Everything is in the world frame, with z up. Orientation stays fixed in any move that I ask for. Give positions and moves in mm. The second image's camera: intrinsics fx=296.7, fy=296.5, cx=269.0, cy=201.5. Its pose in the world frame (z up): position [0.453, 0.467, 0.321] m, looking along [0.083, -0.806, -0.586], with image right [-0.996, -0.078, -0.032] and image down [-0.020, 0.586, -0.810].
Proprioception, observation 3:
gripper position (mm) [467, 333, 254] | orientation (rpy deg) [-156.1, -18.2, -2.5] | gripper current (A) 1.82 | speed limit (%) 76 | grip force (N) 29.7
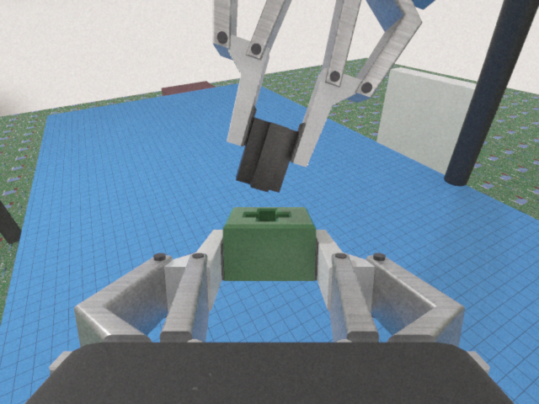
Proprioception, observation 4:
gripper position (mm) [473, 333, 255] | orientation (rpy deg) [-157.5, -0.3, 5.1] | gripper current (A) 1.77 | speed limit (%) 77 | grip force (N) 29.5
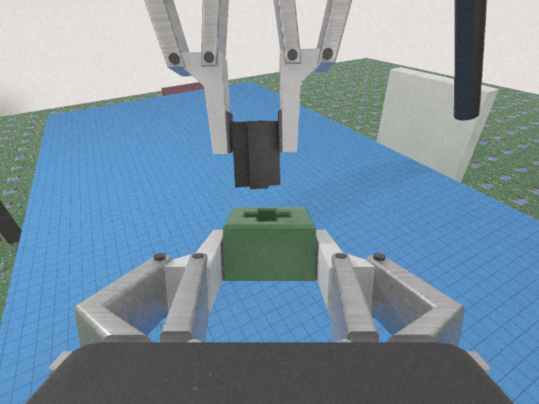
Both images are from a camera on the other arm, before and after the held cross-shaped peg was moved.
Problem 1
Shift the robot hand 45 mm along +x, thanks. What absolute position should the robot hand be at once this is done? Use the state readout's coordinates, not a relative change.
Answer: [518, 333, 255]
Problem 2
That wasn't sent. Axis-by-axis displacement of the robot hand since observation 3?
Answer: [6, 0, 1]
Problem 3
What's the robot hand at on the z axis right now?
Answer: 255 mm
